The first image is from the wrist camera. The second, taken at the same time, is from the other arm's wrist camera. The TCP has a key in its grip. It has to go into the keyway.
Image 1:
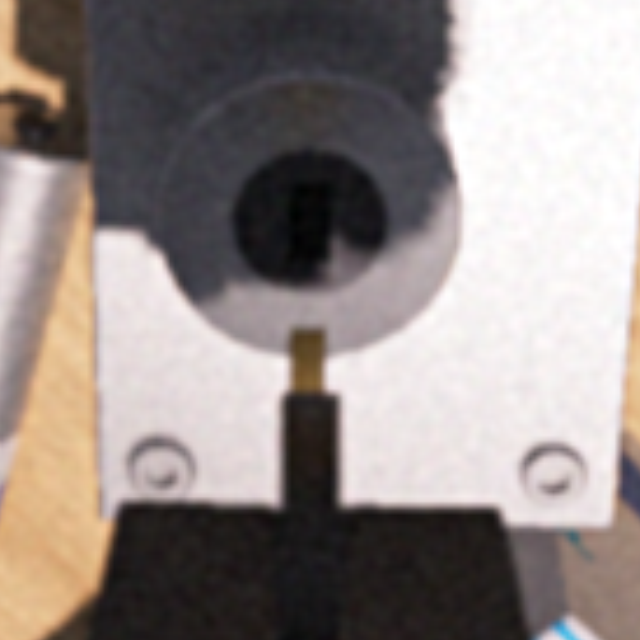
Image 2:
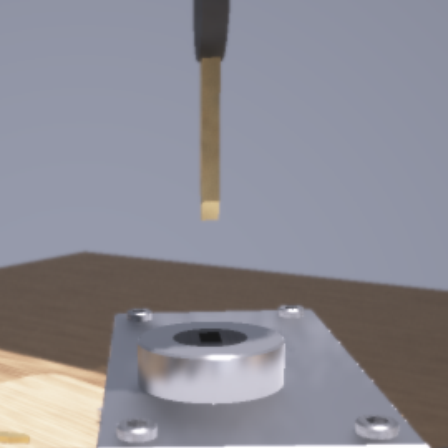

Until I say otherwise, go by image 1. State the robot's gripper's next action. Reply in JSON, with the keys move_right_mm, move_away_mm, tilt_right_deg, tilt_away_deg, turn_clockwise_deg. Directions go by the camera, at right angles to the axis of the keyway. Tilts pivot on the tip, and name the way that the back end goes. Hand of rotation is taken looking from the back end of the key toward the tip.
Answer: {"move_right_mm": 0.2, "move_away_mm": -0.3, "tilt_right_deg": 0, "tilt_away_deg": 0, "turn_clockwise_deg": 0}
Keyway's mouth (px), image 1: (310, 223)
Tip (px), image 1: (307, 338)
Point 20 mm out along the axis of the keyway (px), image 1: (310, 340)
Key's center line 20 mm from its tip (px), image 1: (307, 479)
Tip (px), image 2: (209, 219)
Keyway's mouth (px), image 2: (210, 337)
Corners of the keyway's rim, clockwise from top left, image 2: (198, 332), (218, 332), (222, 342), (200, 343)
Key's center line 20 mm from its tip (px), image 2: (209, 84)
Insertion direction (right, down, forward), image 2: [0.04, 0.96, 0.29]
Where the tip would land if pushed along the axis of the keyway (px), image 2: (208, 338)
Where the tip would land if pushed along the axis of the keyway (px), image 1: (307, 226)
